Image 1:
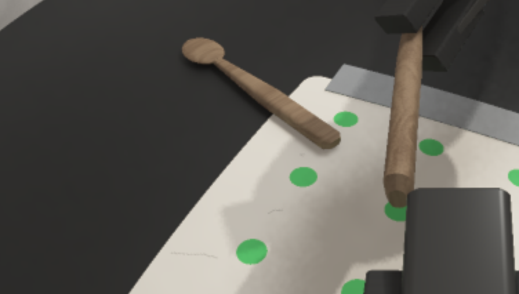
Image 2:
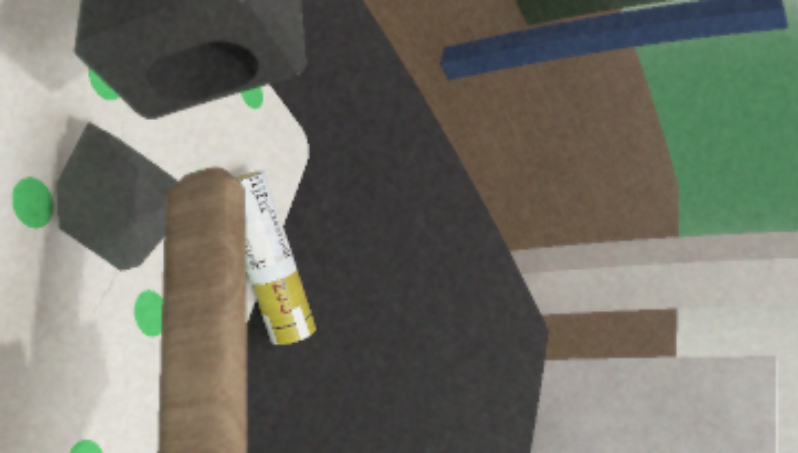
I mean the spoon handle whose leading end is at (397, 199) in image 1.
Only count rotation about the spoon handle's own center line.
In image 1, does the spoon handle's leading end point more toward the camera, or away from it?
toward

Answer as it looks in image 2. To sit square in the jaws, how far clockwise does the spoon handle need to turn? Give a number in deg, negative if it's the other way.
28

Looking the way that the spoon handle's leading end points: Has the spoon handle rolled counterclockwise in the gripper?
yes

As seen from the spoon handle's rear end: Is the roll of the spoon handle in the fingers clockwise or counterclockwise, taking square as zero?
counterclockwise
